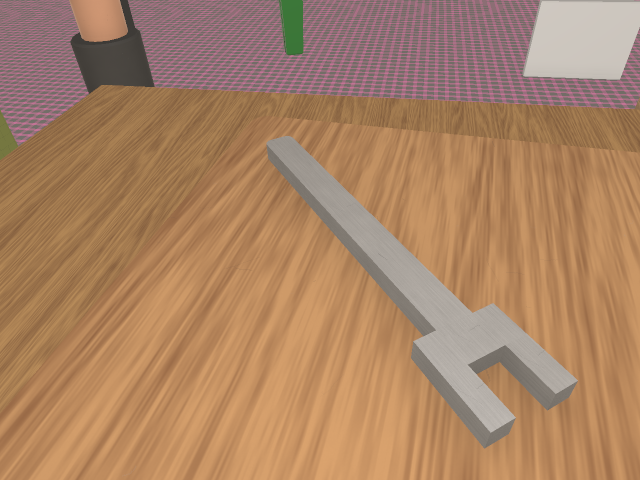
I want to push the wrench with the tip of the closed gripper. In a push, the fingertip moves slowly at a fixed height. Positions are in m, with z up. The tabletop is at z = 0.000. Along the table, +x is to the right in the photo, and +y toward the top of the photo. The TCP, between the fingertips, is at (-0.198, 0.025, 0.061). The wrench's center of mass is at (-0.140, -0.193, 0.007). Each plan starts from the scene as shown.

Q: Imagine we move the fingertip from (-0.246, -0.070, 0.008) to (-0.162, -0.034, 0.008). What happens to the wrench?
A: It slides, and turns clockwise by about 20° (seen from above).

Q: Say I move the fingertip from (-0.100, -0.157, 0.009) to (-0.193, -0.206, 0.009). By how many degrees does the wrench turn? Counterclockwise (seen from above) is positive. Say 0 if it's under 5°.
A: 28

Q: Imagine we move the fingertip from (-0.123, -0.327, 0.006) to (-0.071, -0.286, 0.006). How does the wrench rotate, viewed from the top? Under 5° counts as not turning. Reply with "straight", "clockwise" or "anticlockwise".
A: anticlockwise

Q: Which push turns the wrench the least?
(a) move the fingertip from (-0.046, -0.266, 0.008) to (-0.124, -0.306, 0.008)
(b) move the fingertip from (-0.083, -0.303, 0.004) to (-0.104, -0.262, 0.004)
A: (b)
